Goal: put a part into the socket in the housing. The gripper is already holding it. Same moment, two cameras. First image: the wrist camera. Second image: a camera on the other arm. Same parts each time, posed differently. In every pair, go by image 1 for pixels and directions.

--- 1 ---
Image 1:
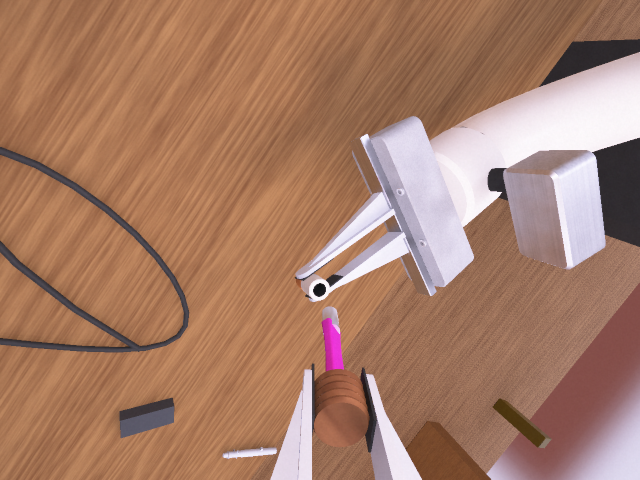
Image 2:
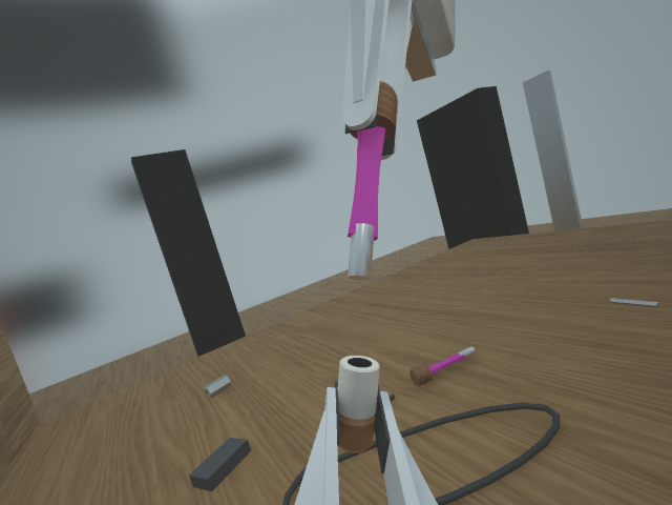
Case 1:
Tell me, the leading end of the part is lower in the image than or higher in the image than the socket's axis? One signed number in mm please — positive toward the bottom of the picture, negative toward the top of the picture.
4
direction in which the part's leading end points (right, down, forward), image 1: [-0.02, -0.27, 0.96]

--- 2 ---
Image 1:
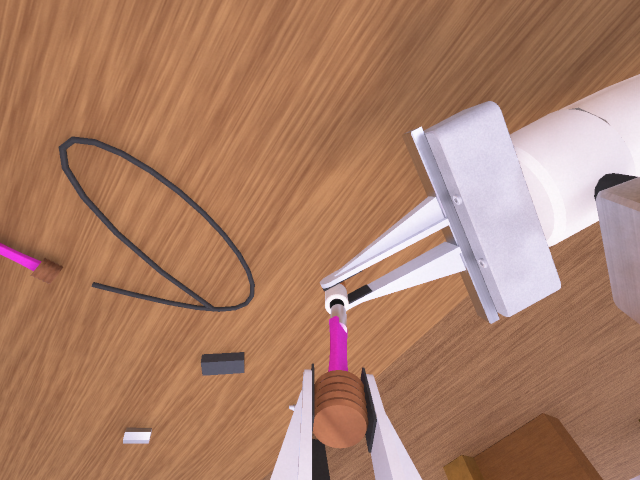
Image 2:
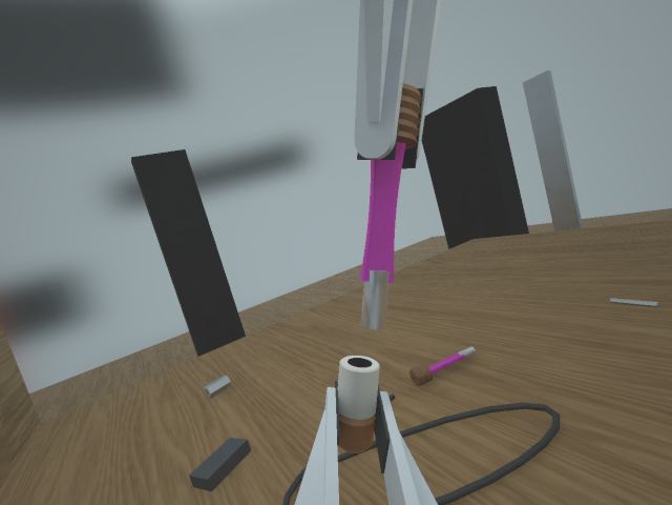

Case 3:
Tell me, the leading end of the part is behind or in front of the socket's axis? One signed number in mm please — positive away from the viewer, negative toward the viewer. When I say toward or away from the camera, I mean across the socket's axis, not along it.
-3
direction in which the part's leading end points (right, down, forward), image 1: [0.05, -0.29, 0.95]
